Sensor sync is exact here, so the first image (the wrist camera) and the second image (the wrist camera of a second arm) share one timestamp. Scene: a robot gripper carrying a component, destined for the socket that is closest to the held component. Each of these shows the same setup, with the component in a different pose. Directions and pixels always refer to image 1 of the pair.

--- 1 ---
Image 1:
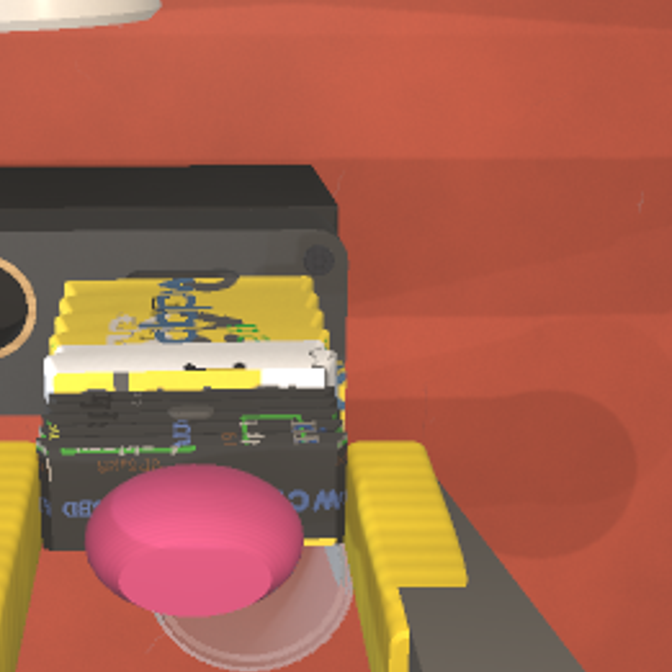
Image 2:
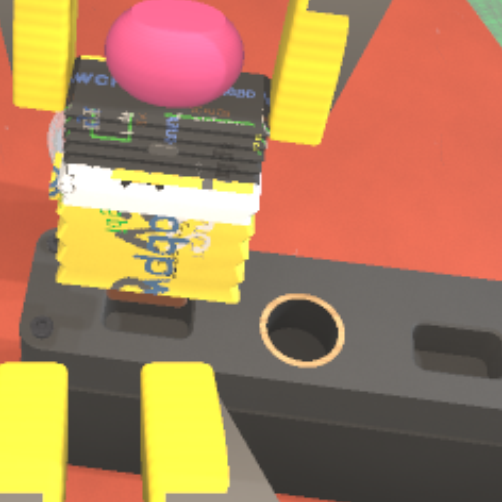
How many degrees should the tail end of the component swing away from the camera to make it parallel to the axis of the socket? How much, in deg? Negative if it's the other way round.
-3

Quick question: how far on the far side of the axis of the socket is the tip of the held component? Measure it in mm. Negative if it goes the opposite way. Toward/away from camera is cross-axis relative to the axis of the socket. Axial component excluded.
-2.7

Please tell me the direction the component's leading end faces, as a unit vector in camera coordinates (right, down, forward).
[-0.01, -0.29, 0.96]

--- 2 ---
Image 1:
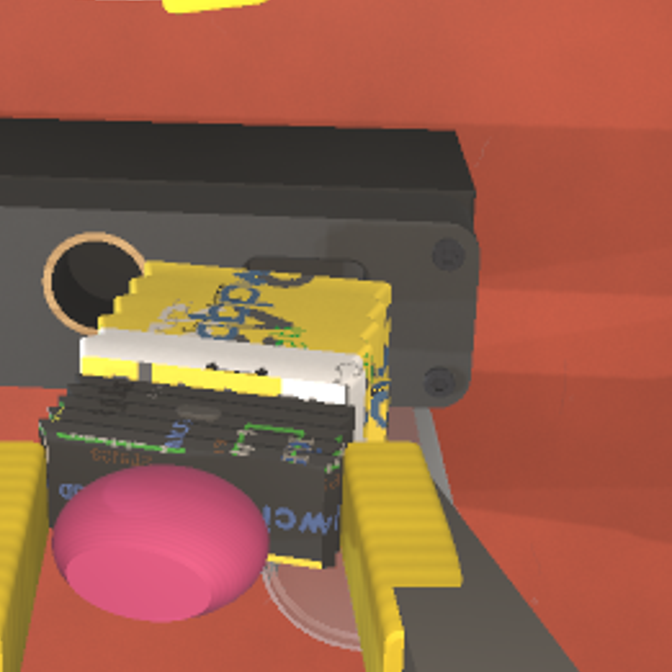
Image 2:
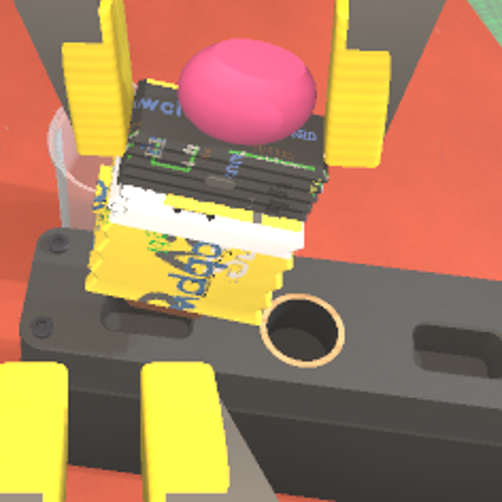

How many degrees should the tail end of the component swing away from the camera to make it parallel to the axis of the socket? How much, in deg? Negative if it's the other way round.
-1

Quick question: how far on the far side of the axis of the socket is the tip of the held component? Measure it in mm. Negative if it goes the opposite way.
-1.4

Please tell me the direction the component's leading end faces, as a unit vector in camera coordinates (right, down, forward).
[0.26, -0.32, 0.91]

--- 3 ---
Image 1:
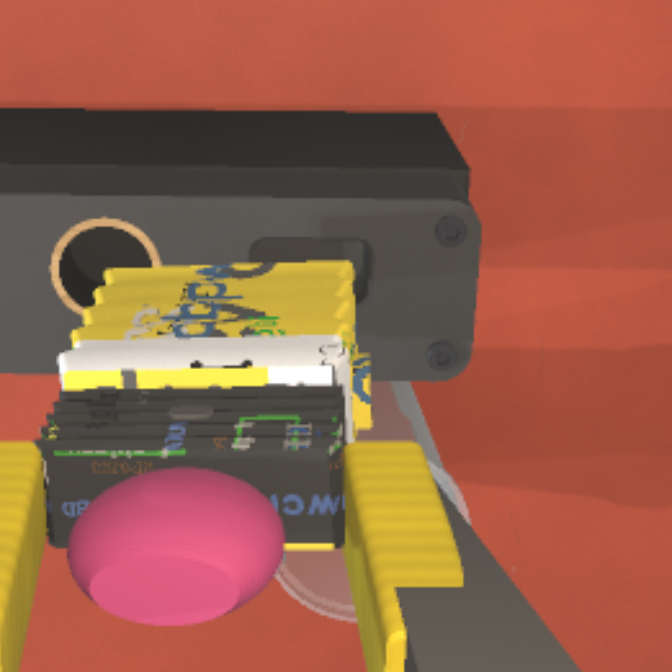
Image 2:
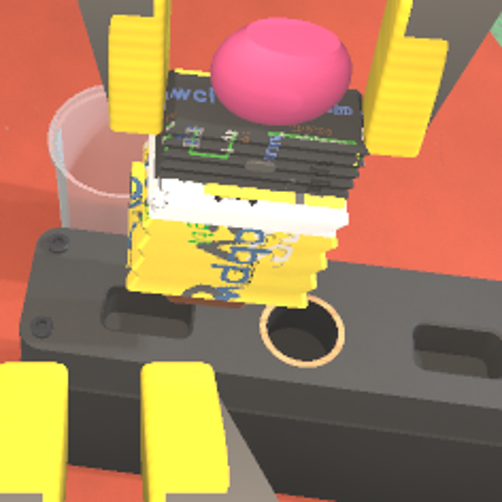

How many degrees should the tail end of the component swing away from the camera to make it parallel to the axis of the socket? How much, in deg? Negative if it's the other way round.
-1

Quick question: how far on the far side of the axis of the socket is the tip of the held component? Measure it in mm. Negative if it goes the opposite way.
-1.9

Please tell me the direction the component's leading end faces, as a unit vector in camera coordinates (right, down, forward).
[0.14, -0.34, 0.93]
